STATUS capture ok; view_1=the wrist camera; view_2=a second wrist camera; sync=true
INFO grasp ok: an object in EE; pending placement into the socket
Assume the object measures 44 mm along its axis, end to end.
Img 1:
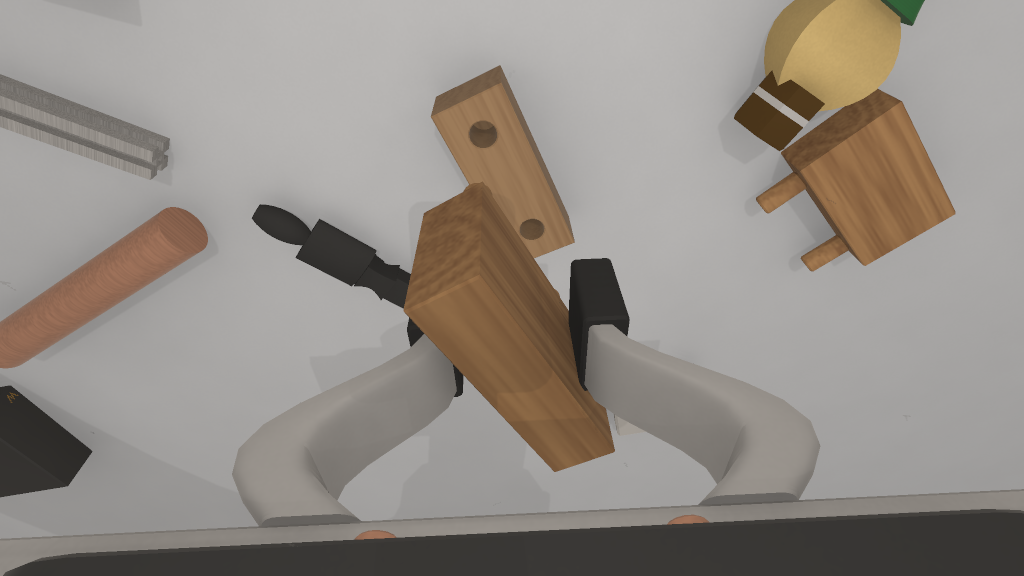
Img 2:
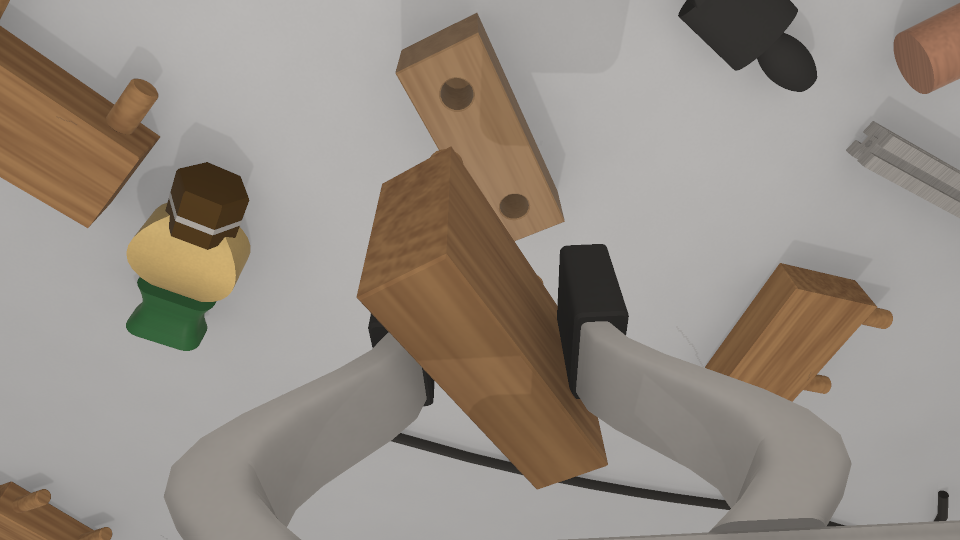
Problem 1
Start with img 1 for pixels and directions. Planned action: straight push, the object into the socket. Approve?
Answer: Not yet. Roll the object 5° clockwise, as seen from its back end. Then push it straight in.
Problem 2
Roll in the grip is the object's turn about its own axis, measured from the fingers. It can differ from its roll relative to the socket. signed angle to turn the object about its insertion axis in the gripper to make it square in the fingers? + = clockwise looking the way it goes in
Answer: +27°
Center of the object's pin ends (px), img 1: (514, 249)
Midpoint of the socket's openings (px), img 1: (509, 185)
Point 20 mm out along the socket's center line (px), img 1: (511, 221)
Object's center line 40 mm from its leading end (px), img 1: (522, 374)
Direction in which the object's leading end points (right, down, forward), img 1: [-0.03, -0.61, 0.79]
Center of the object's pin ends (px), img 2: (489, 228)
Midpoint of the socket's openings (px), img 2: (487, 154)
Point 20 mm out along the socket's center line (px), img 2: (490, 195)
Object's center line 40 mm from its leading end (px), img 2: (498, 373)
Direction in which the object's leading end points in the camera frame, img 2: [-0.03, -0.61, 0.79]
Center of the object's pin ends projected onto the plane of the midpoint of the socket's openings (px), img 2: (485, 154)
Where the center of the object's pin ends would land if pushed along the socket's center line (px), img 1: (510, 185)
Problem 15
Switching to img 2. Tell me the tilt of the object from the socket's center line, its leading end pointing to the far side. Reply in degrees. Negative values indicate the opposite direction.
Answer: 0
